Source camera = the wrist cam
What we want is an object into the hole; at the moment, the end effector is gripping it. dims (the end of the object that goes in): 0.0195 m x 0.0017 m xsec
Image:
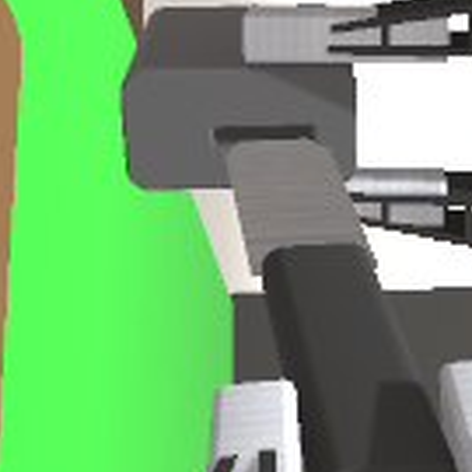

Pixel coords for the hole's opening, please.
(264, 136)
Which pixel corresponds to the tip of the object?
(273, 142)
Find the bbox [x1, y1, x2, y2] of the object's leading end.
[240, 138, 307, 145]
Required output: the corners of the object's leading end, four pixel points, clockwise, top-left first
(240, 141), (307, 138), (307, 142), (240, 145)
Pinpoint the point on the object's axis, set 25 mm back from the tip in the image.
(288, 188)
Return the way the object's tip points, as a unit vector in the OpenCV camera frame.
[-0.16, -0.45, 0.88]
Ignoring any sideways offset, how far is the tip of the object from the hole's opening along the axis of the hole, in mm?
Hard to tell from this far: probably 14 to 45 mm. A closer look would help.
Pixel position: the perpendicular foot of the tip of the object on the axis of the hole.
(263, 178)
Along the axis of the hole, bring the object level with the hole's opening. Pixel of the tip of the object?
(273, 102)
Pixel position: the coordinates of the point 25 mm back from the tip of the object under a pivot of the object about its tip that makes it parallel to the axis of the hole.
(274, 181)
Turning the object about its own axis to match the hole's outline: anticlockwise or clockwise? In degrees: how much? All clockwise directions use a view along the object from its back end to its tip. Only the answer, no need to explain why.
anticlockwise, 1 deg
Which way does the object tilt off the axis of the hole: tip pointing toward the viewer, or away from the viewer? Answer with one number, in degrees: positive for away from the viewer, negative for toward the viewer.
-3
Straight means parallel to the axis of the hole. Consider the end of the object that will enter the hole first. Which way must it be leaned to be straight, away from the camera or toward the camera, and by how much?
Away from the camera, 3°
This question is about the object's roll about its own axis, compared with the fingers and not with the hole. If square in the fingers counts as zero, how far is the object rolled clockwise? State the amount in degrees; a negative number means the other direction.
5
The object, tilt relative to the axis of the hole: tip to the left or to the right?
left
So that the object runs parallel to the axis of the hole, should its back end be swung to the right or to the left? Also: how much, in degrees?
left, 6 deg
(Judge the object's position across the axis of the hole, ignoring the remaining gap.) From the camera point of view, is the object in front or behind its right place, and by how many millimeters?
In front, 7.4 mm
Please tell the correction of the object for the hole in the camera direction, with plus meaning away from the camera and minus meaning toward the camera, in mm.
+7.4 mm
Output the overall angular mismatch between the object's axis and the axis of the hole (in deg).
6 deg
